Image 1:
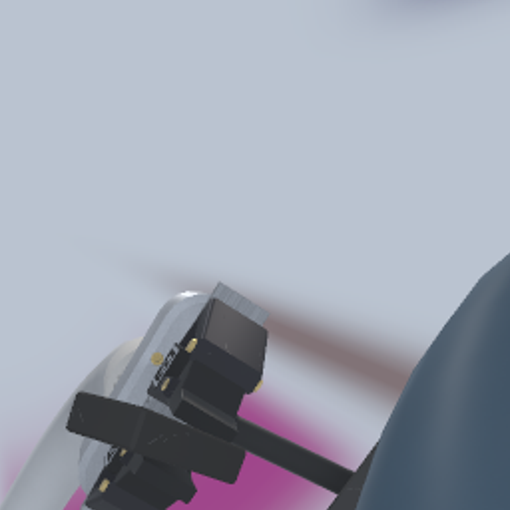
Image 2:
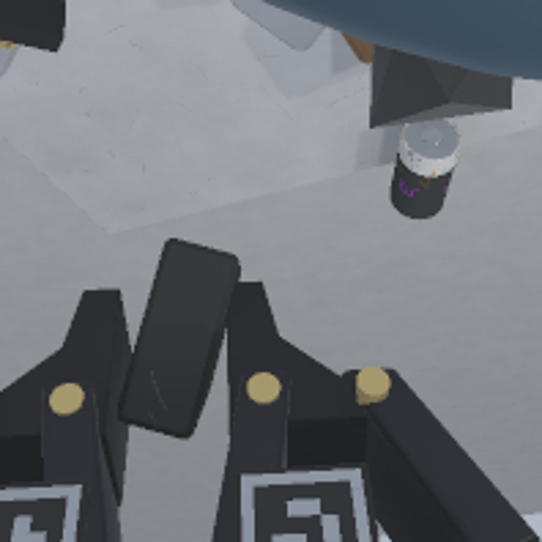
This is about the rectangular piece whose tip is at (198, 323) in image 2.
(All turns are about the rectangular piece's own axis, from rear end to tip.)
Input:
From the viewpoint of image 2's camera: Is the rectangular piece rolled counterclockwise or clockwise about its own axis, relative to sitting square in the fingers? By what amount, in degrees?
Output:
Clockwise, 17.7°
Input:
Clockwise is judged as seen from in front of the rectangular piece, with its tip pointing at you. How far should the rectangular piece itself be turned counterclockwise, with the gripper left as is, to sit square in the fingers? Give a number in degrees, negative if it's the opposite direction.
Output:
-17.7
